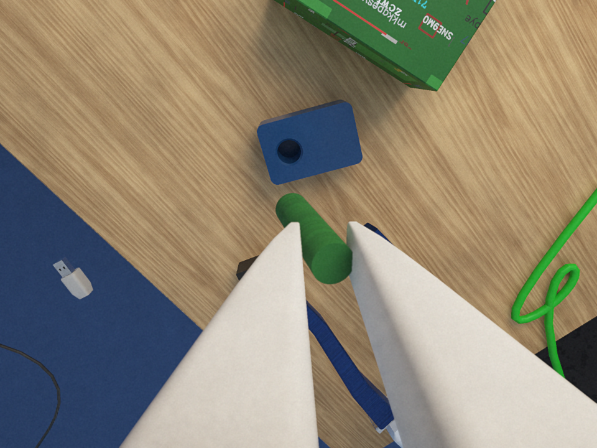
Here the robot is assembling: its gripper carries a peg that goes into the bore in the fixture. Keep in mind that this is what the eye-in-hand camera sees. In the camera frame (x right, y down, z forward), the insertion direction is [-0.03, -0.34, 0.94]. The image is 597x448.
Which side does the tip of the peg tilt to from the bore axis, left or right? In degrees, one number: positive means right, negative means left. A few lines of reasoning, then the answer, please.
Tip at (291, 208)
50 mm back along its center line: (327, 255)
If it were straight, that would be at (293, 256)
The difference has a component of 33.6 px right
At about 3.04 px/mm, that's 33.6 / 3.04 = 11.1 mm
Its back end leans asin(11.1 / 50) = 13° that way, so its tip points left
Final answer: -13

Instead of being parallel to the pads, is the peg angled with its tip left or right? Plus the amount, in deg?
left, 13 degrees

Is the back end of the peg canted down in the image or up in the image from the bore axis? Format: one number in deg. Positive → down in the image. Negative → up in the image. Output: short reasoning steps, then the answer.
Tip at (291, 208)
50 mm back along its center line: (327, 255)
If it were straight, that would be at (293, 256)
The difference has a component of 0.9 px down in the image
At about 2.77 px/mm, that's 0.9 / 2.77 = 0.3 mm
Its back end leans asin(0.3 / 50) = 0° that way
Final answer: 0

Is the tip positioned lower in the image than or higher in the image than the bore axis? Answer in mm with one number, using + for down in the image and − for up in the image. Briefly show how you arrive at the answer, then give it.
Tip at (291, 208), bore at (289, 152)
Gap along the axis ≈ 91.2 mm
Pushed straight in, it lands at (289, 164)
Its miss has a component of 11.9 px down in the image
Scale that way ≈ 1.54 px/mm
Offset = 11.9 / 1.54 = 7.7 mm
Final answer: 7.7

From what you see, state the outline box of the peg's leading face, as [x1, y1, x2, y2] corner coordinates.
[275, 192, 307, 224]

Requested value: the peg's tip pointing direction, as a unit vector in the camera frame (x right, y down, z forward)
[-0.25, -0.34, 0.91]
